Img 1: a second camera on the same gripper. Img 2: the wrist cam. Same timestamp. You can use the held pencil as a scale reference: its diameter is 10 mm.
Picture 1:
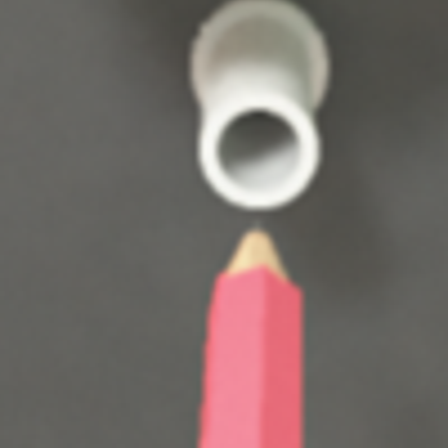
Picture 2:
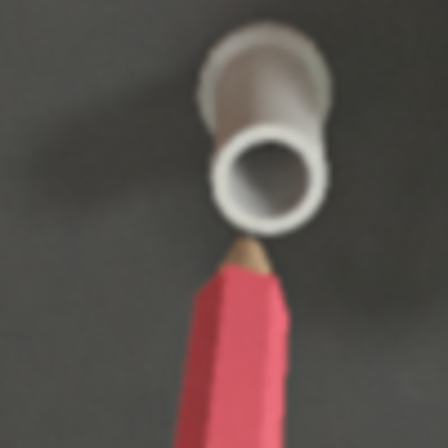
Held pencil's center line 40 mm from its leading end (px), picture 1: [251, 426]
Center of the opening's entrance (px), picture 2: [269, 180]
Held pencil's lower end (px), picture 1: [257, 226]
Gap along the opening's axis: 15.0 mm
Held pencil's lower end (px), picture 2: [248, 234]
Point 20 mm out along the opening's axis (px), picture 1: [258, 222]
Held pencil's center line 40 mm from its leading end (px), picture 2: [230, 414]
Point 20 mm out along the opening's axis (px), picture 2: [273, 255]
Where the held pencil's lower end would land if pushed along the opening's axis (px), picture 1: [258, 173]

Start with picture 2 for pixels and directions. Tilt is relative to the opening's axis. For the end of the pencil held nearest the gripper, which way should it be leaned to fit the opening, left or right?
right

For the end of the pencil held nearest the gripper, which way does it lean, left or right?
left

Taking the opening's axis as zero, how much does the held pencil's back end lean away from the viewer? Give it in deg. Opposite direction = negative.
-1
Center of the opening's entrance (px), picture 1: [258, 150]
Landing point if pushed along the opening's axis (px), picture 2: [247, 179]
